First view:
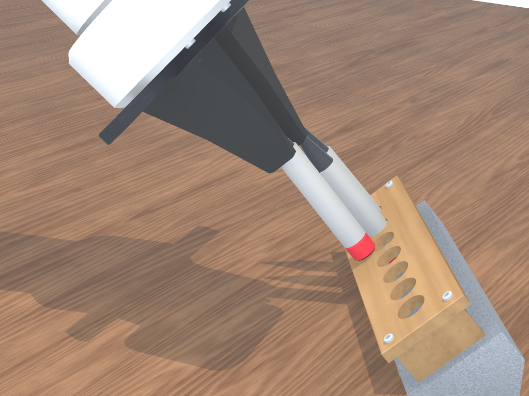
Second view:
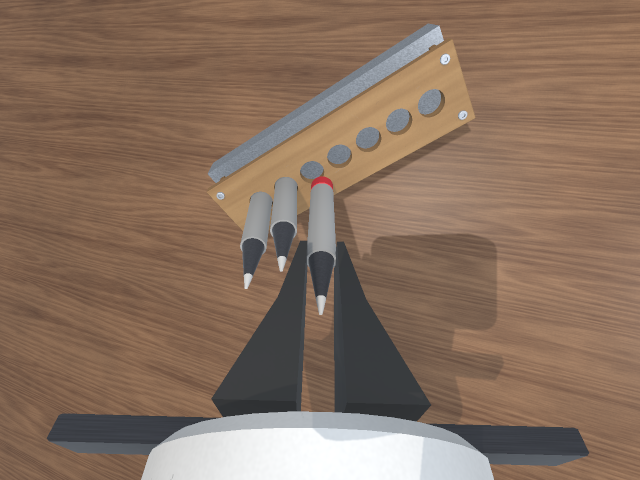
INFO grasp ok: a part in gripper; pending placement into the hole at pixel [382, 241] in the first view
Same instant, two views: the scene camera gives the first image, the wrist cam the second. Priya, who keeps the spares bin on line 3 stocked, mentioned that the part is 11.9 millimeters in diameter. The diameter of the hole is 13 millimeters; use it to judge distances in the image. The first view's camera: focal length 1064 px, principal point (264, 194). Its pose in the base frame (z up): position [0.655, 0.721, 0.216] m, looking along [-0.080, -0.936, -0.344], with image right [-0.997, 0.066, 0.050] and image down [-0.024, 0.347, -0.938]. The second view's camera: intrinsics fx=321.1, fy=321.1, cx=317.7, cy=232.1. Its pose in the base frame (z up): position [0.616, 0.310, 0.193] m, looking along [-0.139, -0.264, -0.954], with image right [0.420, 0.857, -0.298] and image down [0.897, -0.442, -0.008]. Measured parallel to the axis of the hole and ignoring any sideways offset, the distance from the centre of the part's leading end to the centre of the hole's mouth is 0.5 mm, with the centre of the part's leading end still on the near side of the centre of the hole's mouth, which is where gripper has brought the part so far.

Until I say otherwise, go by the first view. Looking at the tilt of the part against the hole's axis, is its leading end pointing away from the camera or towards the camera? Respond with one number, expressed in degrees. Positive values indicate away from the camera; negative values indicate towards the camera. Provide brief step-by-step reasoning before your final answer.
Leading end at (365, 253)
50 mm back along its center line: (301, 170)
If it were straight, that would be at (299, 174)
The difference has a component of 2.2 px away from the camera
At about 0.71 px/mm, that's 2.2 / 0.71 = 3.1 mm
Its back end leans asin(3.1 / 50) = 4° that way, so its leading end points towards the camera
Answer: -4
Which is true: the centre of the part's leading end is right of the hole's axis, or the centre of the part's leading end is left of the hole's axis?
left
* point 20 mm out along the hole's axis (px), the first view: (356, 210)
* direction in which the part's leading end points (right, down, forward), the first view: [0.61, 0.75, 0.25]
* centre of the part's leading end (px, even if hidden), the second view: (322, 185)
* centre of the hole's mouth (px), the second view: (312, 172)
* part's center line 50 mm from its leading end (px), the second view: (321, 242)
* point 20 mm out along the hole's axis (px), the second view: (313, 190)
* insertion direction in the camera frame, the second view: [-0.05, -0.59, 0.81]
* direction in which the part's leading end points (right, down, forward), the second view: [0.01, -0.60, 0.80]
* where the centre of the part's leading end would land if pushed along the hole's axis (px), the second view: (321, 184)
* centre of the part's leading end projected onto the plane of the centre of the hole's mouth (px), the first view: (366, 254)
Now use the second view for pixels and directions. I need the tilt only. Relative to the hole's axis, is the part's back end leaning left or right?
left
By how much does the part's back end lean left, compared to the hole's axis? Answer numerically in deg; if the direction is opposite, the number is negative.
4
